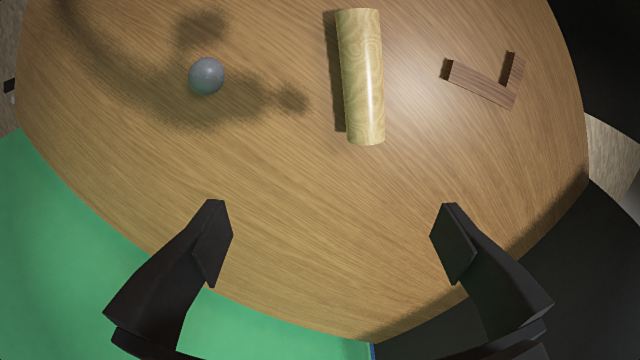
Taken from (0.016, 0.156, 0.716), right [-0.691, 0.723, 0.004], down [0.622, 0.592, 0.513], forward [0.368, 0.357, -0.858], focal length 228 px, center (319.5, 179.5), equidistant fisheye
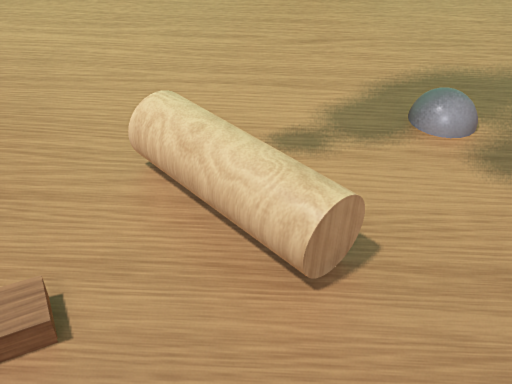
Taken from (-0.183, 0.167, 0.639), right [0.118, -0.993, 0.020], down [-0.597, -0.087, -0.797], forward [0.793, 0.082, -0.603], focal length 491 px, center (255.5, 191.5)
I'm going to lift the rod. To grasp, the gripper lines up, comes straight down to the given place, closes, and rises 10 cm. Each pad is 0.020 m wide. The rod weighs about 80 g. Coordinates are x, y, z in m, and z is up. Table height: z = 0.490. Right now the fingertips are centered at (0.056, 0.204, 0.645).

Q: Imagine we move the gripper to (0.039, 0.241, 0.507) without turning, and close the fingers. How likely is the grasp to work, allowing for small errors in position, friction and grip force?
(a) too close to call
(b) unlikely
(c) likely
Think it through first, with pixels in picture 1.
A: Open fingertips: (318, 134) and (407, 138)
Their height above the table: 0.017 m
Way in: clear.
The fingers overlap it by 0.021 m from their tips.
Width at the pads: 0.038 m
Once gripped, the pads press on it head-on.
Weight: about 80 g
Center of mass: (362, 76), 0.057 m horizontally from the middle of where it's gripped
The pads can hold that.
Answer: c

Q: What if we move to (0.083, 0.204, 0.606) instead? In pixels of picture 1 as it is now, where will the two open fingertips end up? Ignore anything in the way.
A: (228, 200) and (374, 203)

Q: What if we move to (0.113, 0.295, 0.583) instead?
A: (305, 260) and (401, 258)

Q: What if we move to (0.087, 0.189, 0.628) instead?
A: (191, 210) and (358, 217)

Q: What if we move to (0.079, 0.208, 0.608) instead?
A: (235, 201) and (383, 204)
